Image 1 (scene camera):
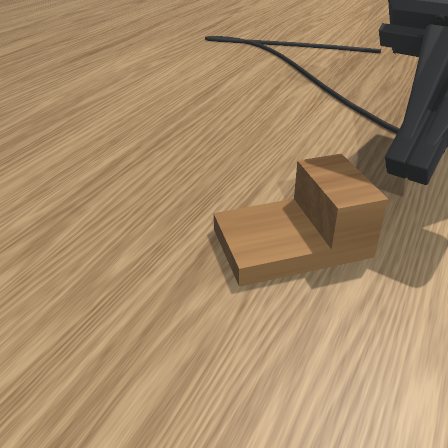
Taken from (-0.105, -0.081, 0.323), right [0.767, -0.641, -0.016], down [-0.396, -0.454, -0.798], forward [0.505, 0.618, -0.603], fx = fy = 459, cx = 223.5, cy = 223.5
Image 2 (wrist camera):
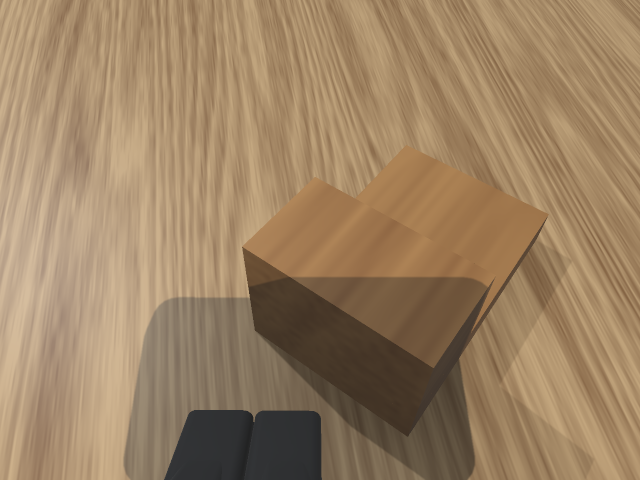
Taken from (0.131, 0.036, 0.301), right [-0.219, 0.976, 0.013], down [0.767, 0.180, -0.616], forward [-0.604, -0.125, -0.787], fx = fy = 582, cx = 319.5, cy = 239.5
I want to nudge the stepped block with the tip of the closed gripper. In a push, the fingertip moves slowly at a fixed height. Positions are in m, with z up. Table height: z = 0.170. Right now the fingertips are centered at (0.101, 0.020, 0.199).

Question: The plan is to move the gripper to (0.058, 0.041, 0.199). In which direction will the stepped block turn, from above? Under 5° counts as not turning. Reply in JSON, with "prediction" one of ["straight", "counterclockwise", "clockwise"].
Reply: {"prediction": "counterclockwise"}

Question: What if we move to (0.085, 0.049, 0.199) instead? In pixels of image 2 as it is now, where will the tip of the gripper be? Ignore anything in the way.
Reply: (432, 408)

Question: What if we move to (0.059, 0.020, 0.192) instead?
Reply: (310, 279)
